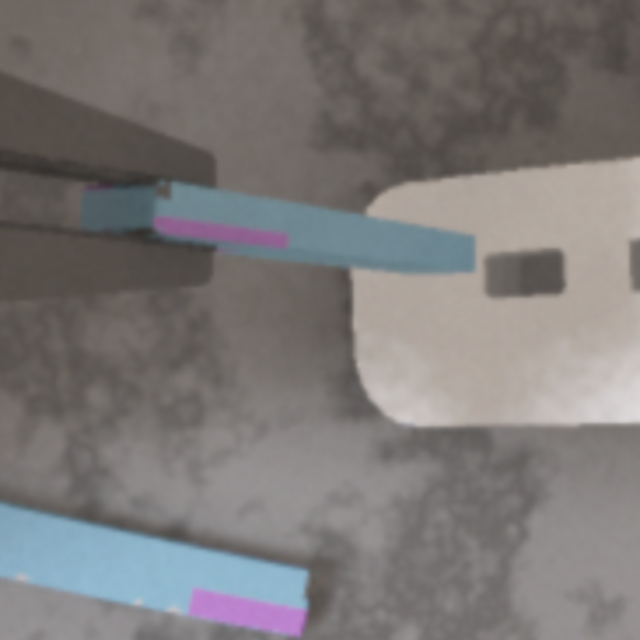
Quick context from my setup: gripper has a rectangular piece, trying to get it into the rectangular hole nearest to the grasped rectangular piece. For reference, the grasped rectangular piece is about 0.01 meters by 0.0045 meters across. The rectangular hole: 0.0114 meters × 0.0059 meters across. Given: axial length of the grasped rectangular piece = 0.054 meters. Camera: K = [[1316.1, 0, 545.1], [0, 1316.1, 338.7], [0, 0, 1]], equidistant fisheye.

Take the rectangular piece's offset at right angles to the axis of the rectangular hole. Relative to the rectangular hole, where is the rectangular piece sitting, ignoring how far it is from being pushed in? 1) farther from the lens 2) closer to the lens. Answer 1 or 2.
1

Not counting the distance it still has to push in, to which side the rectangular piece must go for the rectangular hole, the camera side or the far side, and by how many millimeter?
To the camera side, 3 mm.

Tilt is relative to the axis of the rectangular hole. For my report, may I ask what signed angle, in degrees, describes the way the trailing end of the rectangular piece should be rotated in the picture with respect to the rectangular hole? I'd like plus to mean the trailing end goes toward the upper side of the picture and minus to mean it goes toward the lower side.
-2°

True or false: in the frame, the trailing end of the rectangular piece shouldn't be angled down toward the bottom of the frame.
False

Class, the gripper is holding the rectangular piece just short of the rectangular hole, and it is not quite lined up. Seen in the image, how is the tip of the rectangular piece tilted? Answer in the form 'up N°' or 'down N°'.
down 2°

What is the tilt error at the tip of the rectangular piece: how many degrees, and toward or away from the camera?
2° toward the camera

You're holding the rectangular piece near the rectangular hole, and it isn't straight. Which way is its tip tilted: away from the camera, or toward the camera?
toward

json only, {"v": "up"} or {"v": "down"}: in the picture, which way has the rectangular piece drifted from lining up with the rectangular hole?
{"v": "up"}

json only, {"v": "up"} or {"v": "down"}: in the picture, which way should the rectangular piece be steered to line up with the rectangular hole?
{"v": "down"}

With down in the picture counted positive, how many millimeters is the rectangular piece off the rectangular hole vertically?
-2 mm
